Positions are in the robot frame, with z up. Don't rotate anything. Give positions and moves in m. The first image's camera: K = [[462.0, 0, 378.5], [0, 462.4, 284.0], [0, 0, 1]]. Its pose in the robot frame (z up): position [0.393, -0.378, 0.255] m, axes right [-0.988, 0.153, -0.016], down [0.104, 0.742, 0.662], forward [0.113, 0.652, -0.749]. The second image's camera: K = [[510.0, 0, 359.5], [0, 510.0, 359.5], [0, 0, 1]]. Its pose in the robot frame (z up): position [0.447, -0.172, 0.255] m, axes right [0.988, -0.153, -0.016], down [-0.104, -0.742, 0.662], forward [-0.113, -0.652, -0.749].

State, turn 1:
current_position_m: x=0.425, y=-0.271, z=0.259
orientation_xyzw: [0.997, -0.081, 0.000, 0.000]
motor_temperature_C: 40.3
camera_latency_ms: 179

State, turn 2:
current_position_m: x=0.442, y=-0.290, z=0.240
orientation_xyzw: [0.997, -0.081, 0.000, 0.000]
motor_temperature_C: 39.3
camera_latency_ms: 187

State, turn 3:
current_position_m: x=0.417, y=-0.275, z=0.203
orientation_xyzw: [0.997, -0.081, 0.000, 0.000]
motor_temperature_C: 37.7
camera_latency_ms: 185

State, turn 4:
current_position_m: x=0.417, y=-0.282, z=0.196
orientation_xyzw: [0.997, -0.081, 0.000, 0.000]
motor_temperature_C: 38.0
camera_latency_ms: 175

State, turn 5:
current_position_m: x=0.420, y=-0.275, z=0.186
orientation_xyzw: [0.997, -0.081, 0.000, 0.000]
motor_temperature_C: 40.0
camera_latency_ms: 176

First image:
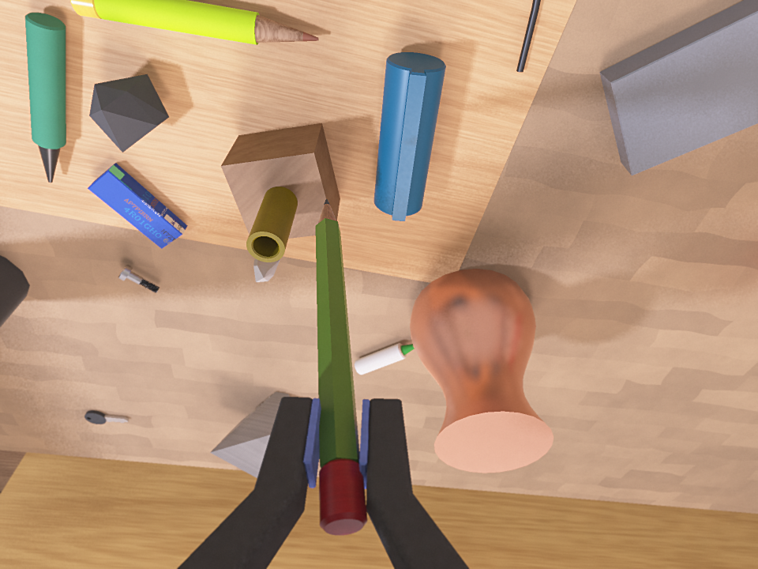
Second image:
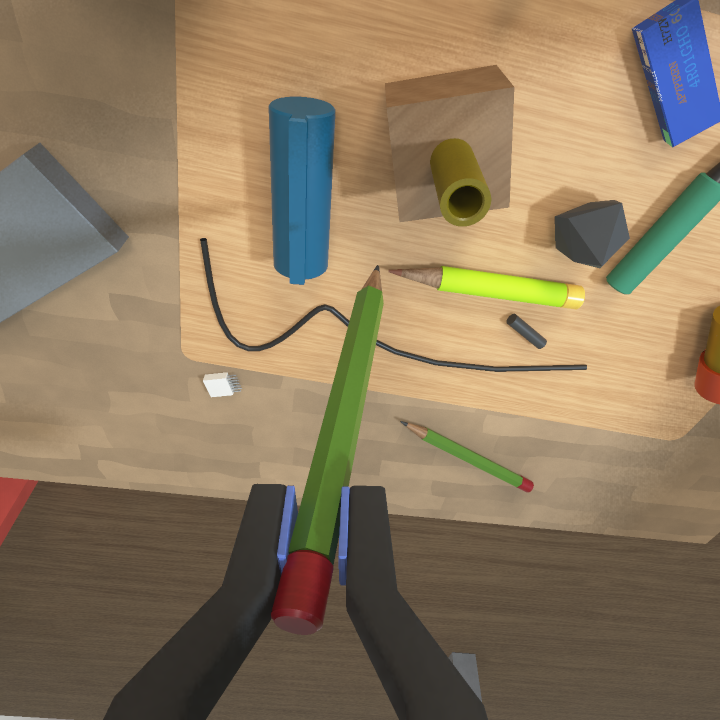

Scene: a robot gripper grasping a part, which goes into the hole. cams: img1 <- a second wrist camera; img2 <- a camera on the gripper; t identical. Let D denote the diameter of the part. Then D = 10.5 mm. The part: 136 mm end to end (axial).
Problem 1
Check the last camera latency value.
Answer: 176 ms
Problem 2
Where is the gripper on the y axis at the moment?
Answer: -0.275 m
